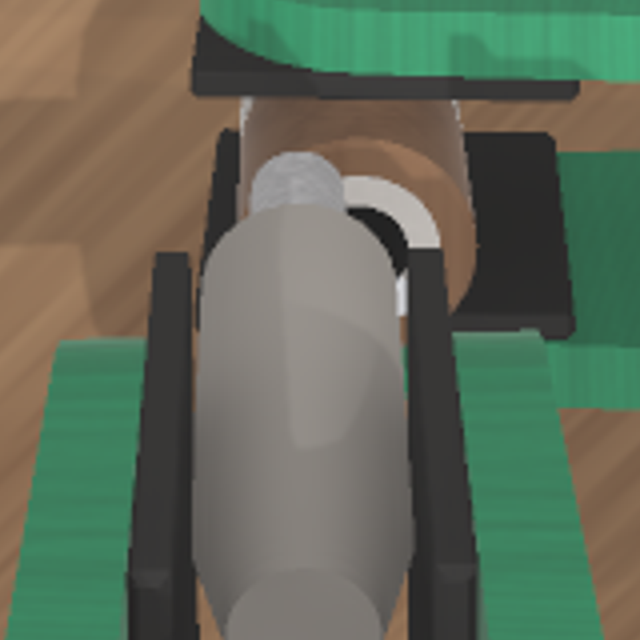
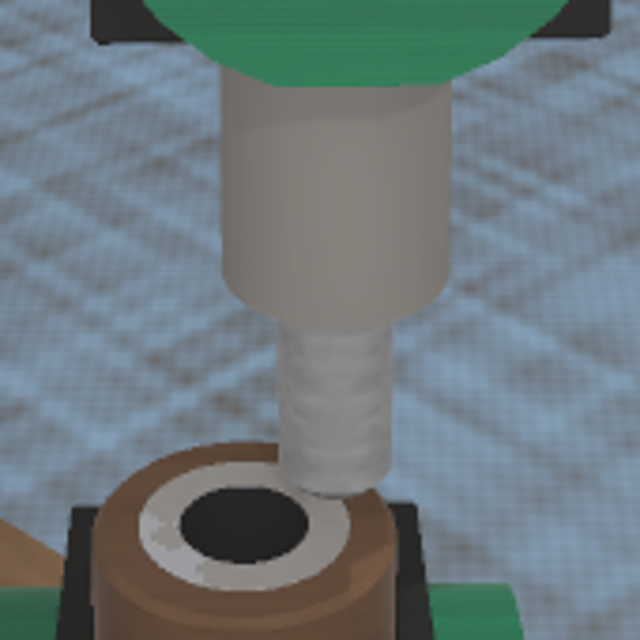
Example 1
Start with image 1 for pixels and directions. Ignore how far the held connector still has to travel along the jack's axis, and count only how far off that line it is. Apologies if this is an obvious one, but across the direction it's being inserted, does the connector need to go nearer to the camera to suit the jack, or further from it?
further
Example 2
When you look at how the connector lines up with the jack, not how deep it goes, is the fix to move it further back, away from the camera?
Yes
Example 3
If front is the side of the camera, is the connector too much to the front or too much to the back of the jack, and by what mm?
Too much to the front, 4 mm.
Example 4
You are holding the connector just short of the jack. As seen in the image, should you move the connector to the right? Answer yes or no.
Yes
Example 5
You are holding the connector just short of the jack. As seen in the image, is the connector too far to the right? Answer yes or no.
No
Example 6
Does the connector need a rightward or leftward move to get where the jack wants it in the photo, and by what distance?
Rightward, 3 mm
